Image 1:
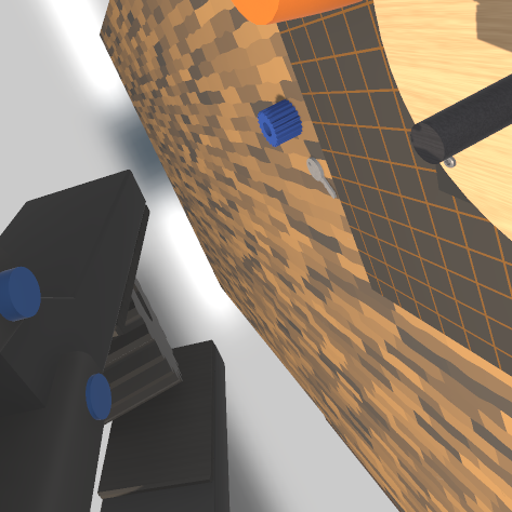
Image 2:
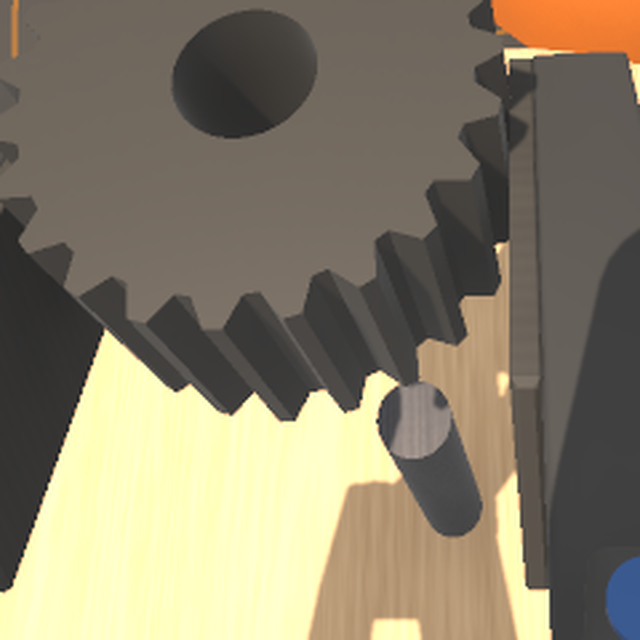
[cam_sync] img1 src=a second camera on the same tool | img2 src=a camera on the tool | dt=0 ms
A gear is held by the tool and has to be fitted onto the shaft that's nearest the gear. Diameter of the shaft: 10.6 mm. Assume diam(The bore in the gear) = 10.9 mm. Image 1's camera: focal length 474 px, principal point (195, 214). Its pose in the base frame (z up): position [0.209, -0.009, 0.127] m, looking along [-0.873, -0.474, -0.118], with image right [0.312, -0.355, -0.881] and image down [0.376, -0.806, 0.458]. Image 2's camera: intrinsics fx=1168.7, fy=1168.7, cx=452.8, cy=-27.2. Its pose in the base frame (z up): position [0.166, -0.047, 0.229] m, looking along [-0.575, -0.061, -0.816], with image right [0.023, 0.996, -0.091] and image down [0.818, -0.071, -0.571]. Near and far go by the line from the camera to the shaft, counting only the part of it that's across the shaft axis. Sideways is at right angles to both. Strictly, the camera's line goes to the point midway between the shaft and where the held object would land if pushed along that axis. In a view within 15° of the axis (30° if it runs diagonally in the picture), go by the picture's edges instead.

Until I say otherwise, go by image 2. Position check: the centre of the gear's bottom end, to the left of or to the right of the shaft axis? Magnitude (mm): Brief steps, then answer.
Leading end at (306, 198), shaft at (413, 418)
Gap along the axis ≈ 74.8 mm
Pushed straight on, it lands at (409, 418)
Its miss has a component of 4.2 px to the left
Scale that way ≈ 7.25 px/mm
Offset = 4.2 / 7.25 = 0.6 mm
Final answer: 0.6 mm left
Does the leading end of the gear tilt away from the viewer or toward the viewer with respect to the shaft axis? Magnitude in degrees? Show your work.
Leading end at (306, 198)
20 mm back along its center line: (251, 85)
If it were straight, that would be at (254, 88)
The difference has a component of 3.1 px away from the viewer
At about 11.25 px/mm, that's 3.1 / 11.25 = 0.3 mm
Its tail end leans asin(0.3 / 20) = 1° that way, so its leading end points toward the viewer
Final answer: 1° toward
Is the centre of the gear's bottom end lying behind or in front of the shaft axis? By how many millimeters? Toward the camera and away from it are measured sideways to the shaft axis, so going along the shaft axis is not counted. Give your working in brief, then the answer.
Image 2: leading end at (306, 198), shaft at (413, 418)
Image 1: leading end at (140, 298), shaft at (426, 143)
Let g be the gap along the axis, d the offset away from image 2's camera, and s the offset to the right in image 2
s ≈ -0.6 mm
In image 2 it looks 20.6 mm out along the axis: 0.27 g + 0.96 d + 0.01 s = 20.6
In image 1 it looks 62.8 mm out along the axis: 0.84 g + 0.54 d - 0.08 s = 62.8
Solving: g = 74.3 mm, d = 0.6 mm
Final answer: 0.6 mm behind
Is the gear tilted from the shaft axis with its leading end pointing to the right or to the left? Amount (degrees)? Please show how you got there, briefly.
Leading end at (306, 198)
20 mm back along its center line: (251, 85)
If it were straight, that would be at (254, 88)
The difference has a component of 1.8 px to the left
At about 13.65 px/mm, that's 1.8 / 13.65 = 0.1 mm
Its tail end leans asin(0.1 / 20) = 0° that way
Final answer: 0°
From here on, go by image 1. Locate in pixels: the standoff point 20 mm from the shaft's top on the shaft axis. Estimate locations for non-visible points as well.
(354, 182)
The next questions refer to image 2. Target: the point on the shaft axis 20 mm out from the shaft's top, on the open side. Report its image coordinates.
(395, 377)
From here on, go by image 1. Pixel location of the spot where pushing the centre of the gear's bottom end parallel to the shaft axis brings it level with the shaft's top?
(426, 146)
